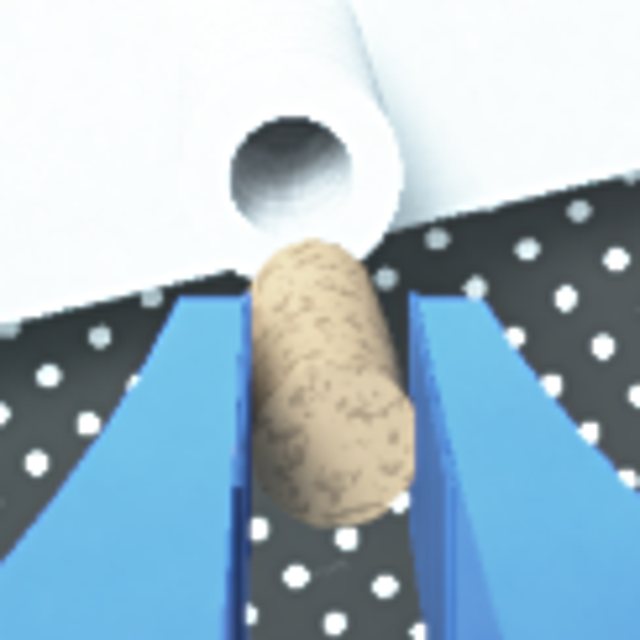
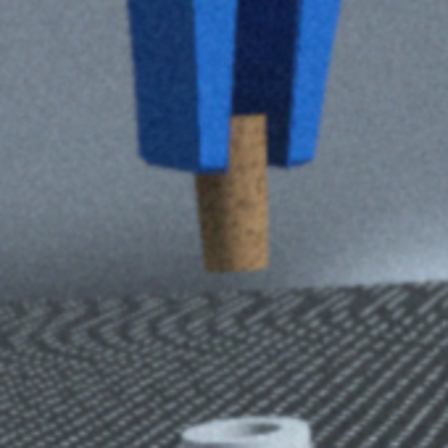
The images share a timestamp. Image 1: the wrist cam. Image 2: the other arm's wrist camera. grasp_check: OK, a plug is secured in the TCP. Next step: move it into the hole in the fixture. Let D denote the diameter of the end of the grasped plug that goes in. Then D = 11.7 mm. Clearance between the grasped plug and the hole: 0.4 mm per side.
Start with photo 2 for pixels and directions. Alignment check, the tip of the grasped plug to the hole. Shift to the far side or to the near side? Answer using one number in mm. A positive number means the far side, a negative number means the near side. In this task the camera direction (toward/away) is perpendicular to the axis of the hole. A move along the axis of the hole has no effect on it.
0.3
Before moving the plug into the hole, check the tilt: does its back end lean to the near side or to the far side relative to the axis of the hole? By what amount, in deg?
0°
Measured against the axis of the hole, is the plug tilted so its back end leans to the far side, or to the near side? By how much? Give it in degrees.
0°
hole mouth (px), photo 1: (291, 177)
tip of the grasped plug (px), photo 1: (311, 298)
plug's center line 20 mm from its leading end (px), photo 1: (331, 416)
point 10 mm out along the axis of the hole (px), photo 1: (297, 218)
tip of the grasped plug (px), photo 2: (236, 267)
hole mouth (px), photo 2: (244, 429)
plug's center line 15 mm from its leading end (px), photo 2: (230, 177)
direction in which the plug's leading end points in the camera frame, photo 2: [0.11, 0.96, 0.27]
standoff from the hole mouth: 27.7 mm
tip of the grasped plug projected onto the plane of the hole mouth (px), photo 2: (246, 430)
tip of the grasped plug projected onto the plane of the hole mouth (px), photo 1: (291, 173)
